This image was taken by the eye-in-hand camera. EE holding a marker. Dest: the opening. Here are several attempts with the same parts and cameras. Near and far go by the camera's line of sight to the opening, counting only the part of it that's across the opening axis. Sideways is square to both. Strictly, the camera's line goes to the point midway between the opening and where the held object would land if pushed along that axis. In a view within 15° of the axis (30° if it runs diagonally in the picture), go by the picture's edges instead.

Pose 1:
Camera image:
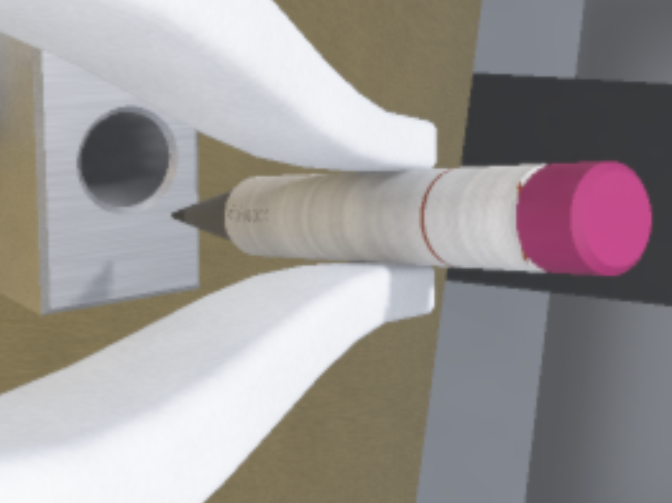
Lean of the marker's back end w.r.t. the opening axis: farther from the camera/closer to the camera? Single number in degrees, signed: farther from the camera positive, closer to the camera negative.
-5
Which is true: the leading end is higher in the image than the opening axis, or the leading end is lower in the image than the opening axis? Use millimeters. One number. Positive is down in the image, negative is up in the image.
7
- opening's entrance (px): (128, 160)
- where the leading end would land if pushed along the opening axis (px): (127, 200)
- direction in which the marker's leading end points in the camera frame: [-0.62, 0.03, 0.79]

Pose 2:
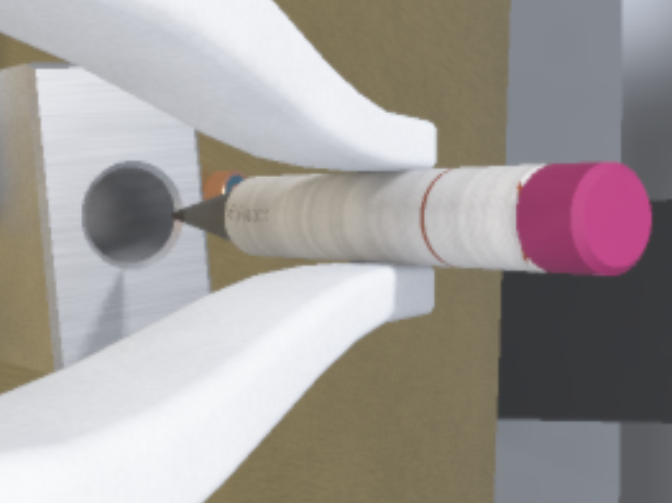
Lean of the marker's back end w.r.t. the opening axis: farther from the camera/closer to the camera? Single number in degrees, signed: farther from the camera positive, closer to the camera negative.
0
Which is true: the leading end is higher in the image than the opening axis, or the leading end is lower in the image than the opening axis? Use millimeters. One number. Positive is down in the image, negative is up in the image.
0
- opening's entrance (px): (133, 215)
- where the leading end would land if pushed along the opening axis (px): (133, 215)
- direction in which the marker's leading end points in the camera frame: [-0.62, 0.03, 0.79]

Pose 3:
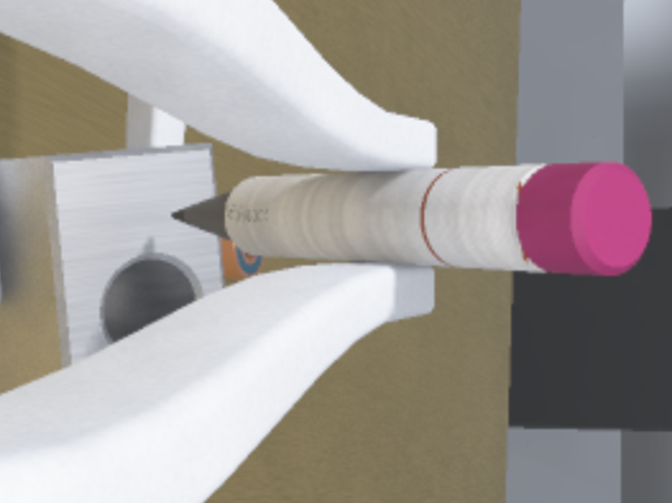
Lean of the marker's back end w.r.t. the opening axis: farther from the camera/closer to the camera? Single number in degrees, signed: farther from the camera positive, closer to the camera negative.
0
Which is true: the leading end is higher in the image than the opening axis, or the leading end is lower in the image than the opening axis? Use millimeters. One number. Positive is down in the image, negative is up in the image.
-17
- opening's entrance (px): (153, 309)
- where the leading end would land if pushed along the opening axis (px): (156, 215)
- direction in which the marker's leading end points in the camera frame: [-0.62, 0.03, 0.79]

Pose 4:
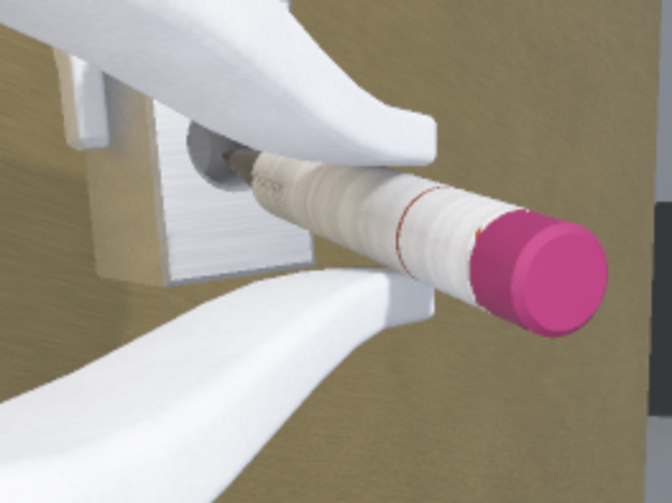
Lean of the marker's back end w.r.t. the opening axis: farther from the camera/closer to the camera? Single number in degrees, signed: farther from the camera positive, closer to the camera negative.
-2
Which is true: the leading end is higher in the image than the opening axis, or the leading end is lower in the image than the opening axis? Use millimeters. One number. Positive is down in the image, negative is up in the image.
2
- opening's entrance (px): (236, 141)
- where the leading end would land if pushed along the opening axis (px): (185, 159)
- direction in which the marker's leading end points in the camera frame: [-0.48, -0.13, 0.86]

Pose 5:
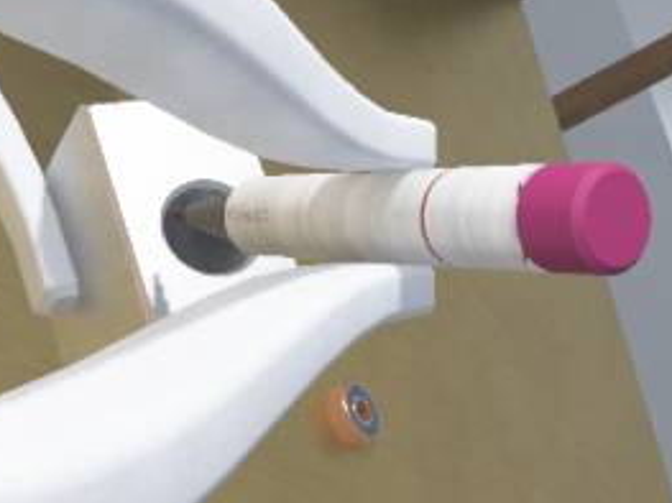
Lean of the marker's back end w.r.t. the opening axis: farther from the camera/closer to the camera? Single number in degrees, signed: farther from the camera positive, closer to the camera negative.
-15
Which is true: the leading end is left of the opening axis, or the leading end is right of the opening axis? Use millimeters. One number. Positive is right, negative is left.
-7
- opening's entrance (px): (212, 227)
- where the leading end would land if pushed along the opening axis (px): (157, 239)
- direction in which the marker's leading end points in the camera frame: [-0.62, 0.03, 0.79]

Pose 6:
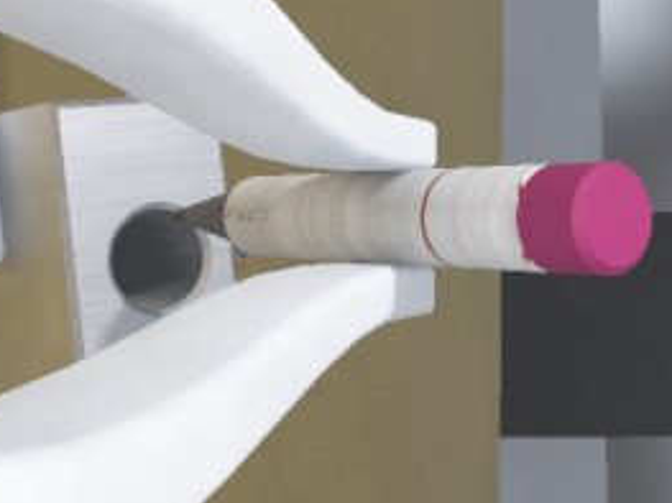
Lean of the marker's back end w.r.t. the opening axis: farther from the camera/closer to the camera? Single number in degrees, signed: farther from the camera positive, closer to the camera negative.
-1
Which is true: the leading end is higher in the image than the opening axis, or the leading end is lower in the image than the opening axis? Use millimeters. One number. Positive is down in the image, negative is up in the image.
-8
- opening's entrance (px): (161, 258)
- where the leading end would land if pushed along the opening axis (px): (162, 215)
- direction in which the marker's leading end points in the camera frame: [-0.62, 0.03, 0.79]
